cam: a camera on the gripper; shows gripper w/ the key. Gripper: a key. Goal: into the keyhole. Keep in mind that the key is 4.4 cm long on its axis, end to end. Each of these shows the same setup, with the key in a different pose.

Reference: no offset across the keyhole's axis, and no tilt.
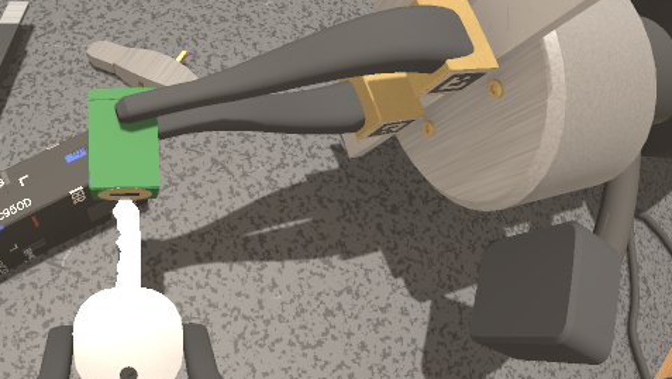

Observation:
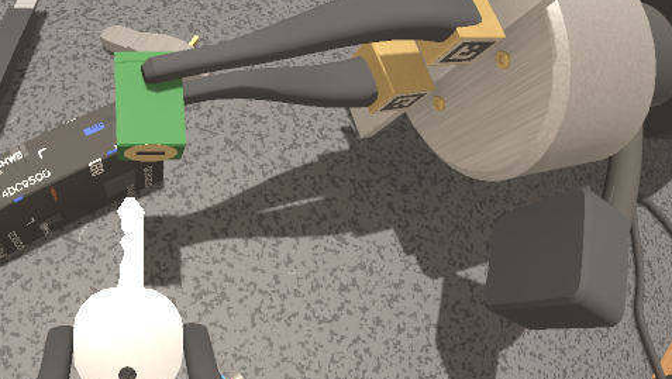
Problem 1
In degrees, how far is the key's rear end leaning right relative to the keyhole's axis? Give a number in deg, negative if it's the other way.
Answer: -2
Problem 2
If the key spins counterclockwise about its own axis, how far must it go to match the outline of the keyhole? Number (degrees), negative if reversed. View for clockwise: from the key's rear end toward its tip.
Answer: 0
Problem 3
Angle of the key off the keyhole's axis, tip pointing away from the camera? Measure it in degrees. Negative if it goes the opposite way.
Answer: 0
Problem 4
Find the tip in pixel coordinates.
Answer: (130, 199)
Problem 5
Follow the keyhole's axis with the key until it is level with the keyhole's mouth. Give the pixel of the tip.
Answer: (128, 154)

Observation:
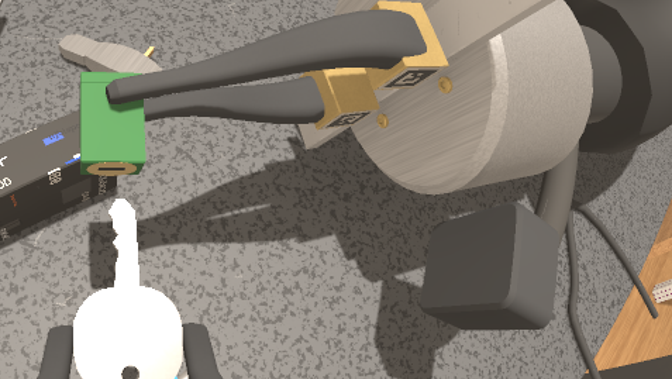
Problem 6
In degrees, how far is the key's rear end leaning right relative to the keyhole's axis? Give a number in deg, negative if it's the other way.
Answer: 2
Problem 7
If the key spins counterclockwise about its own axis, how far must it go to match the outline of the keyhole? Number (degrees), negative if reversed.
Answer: -1
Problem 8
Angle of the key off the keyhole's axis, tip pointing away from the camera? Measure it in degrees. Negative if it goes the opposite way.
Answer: 3
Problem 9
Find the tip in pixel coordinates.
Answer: (120, 200)
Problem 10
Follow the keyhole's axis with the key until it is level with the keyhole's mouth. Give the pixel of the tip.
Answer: (119, 160)

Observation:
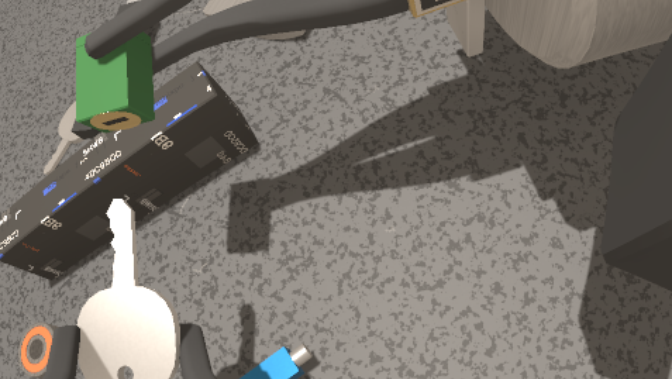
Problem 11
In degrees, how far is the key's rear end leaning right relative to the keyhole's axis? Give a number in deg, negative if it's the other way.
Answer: 2
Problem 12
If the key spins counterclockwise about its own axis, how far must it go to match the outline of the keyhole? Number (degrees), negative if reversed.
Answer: 9
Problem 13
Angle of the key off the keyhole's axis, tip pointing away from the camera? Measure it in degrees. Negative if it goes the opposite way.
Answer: 3
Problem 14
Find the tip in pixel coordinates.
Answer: (119, 200)
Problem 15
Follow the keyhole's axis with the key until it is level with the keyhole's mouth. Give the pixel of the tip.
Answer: (117, 118)

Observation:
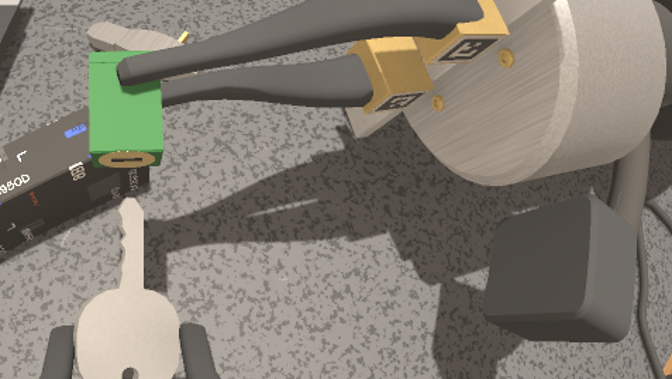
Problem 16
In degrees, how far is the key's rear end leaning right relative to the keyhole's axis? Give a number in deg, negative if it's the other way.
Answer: -2
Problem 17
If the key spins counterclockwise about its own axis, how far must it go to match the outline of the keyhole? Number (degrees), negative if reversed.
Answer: 20
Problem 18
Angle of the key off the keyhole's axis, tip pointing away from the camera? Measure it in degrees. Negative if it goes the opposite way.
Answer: -2
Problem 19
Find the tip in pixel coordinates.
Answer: (129, 198)
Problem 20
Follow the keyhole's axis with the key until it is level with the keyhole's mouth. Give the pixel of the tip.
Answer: (128, 166)

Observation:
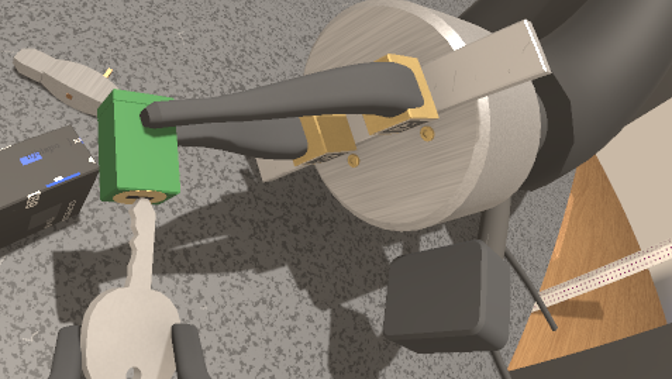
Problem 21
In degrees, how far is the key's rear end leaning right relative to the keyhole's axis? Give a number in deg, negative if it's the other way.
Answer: -6
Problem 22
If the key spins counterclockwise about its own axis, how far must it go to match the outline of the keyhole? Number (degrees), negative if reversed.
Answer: 9
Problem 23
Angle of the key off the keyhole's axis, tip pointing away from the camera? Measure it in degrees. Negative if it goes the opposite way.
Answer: -3
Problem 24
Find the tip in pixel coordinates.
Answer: (142, 199)
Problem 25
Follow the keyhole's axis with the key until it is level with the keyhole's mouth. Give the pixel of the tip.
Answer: (142, 195)

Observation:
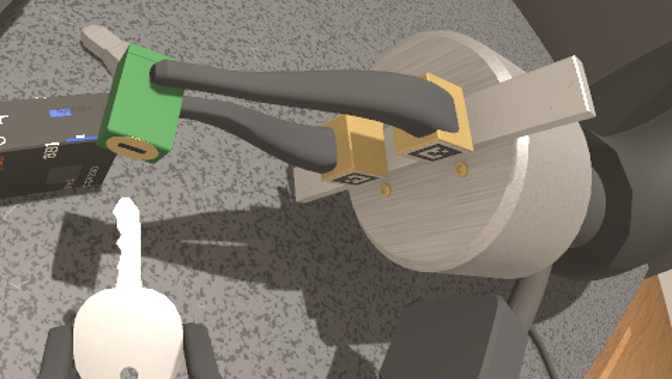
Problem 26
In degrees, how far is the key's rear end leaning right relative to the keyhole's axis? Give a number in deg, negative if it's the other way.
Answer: 14
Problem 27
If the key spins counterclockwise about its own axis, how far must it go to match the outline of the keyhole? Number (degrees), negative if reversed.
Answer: -14
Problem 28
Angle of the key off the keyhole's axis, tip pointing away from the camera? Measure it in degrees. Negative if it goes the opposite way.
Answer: -4
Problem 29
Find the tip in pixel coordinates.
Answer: (125, 199)
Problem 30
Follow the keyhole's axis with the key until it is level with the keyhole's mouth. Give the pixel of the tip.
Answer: (136, 151)

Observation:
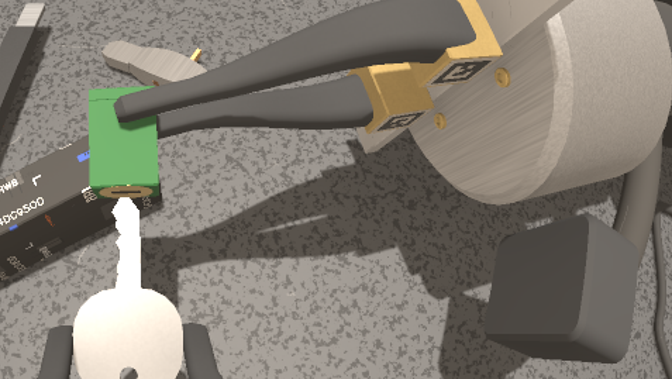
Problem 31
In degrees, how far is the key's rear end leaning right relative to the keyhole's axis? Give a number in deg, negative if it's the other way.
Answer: 0
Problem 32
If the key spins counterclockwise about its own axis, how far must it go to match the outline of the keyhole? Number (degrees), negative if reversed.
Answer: 4
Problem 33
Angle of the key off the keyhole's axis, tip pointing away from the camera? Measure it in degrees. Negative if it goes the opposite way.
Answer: -2
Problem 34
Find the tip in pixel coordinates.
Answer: (124, 198)
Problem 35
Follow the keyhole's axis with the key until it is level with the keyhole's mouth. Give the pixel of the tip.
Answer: (124, 189)
